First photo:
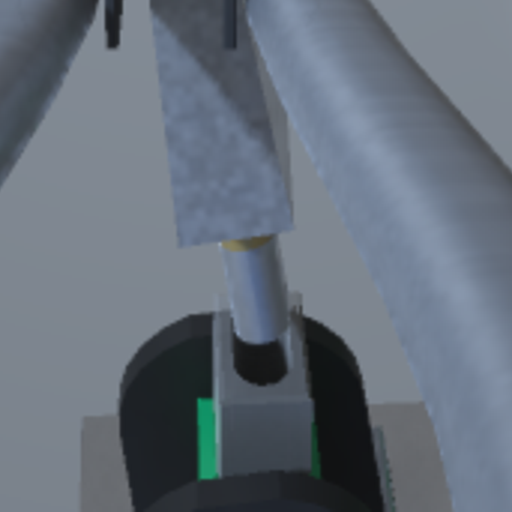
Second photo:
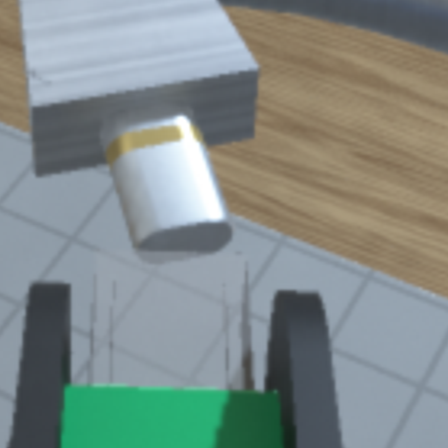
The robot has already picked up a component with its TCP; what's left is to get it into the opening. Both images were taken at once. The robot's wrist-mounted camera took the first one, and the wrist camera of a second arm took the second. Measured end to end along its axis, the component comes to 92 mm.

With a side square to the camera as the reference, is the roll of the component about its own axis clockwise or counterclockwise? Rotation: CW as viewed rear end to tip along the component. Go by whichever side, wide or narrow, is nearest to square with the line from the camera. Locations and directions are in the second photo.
Counterclockwise
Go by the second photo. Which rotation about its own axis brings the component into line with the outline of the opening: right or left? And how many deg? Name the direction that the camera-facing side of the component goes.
Right, 2°
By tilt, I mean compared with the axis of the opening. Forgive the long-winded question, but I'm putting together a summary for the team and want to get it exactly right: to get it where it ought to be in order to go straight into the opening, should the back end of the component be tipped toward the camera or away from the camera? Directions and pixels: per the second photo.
Away
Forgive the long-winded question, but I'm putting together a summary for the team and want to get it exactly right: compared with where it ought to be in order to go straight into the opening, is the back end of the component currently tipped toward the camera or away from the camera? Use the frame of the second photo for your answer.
Toward
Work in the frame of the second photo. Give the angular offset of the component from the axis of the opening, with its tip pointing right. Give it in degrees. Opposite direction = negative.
14
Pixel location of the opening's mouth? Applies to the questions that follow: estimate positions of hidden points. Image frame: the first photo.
(261, 342)
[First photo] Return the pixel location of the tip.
(262, 314)
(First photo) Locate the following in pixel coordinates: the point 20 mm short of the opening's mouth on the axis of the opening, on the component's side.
(262, 166)
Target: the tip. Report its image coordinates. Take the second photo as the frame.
(185, 242)
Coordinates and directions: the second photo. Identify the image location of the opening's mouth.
(169, 285)
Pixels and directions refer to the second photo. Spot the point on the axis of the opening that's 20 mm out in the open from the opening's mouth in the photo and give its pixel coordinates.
(169, 124)
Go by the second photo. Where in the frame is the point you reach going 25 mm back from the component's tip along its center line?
(115, 30)
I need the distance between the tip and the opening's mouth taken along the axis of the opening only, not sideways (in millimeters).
5 mm
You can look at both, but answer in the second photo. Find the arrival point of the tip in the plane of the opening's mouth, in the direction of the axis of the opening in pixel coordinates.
(185, 285)
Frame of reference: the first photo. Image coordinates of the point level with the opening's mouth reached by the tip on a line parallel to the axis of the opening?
(262, 355)
